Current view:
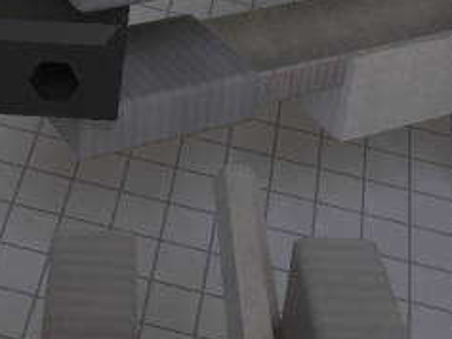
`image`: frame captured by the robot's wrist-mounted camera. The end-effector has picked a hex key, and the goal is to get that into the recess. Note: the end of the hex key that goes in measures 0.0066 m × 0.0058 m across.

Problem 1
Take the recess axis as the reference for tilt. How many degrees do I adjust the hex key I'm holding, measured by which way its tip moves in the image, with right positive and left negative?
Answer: 2°

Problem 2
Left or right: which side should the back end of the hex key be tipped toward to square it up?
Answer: Left

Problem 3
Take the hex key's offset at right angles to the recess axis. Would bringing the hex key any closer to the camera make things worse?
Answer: No

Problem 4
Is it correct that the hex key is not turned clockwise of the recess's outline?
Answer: Yes

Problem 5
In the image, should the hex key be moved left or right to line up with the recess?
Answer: Left

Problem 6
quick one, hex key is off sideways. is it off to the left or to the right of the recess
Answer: to the right

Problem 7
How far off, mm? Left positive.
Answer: -27.1 mm
